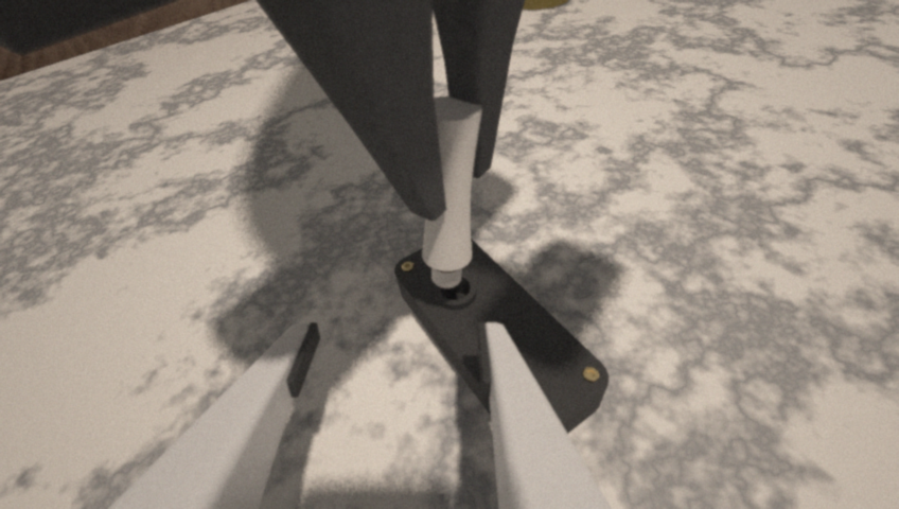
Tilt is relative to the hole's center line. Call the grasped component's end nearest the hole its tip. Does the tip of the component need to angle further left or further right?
Further right

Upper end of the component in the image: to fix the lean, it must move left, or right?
left

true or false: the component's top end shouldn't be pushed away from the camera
true

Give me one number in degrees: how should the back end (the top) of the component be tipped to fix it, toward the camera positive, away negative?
+6°

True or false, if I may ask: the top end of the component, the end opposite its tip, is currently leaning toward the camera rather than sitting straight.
False

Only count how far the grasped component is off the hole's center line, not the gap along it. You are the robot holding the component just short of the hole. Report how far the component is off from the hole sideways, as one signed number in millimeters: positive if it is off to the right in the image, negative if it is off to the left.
-2.3 mm

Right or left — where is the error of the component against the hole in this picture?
Left

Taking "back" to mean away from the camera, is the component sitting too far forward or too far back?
too far forward

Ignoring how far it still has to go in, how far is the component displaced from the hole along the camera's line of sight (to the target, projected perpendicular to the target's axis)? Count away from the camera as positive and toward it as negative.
-3.8 mm
